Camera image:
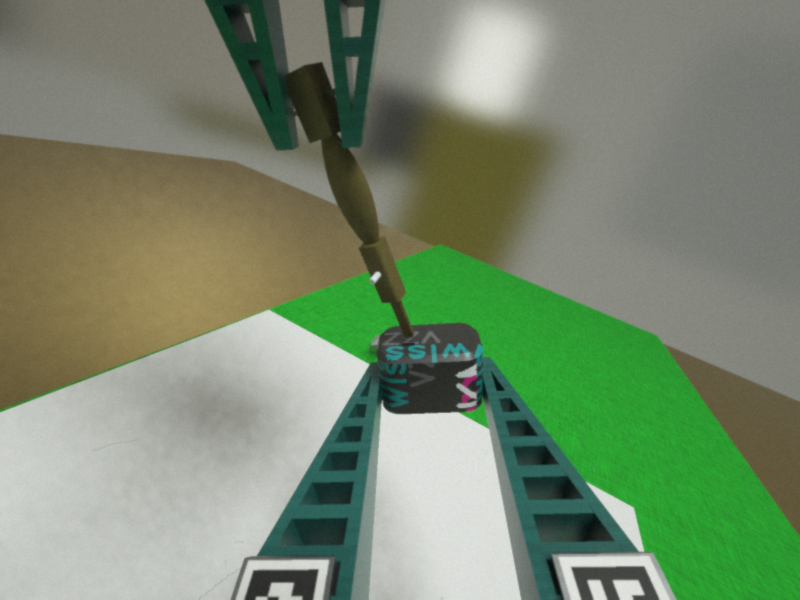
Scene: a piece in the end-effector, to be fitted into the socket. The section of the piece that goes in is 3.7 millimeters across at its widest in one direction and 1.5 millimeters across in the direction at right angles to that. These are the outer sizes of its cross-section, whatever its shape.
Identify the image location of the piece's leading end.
(409, 336)
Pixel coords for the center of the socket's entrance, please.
(408, 344)
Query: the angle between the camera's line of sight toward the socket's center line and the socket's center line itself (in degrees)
58°
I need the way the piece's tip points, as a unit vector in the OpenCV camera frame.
[0.33, 0.83, 0.46]
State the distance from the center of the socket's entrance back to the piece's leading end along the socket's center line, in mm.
1.7 mm
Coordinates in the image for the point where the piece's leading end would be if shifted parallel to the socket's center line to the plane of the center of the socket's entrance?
(410, 341)
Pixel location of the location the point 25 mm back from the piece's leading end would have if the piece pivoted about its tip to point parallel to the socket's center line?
(403, 257)
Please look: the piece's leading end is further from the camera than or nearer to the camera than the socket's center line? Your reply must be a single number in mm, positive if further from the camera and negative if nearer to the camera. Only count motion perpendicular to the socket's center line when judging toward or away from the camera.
1.4
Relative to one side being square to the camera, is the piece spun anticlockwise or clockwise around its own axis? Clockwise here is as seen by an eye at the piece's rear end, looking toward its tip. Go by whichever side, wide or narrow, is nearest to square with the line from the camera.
clockwise
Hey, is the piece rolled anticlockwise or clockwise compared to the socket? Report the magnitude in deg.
Unclear from this view: probably between 31° clockwise and 5° anticlockwise. A closer look or another angle would help.
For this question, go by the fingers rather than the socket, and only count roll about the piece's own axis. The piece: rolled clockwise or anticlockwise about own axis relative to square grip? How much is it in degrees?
Hard to tell from this view: probably between 51° clockwise and 14° clockwise. I'd look again from closer, or from another side.
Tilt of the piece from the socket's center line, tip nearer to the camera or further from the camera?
further
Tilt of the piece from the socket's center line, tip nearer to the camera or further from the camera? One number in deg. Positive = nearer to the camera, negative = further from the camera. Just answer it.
-4
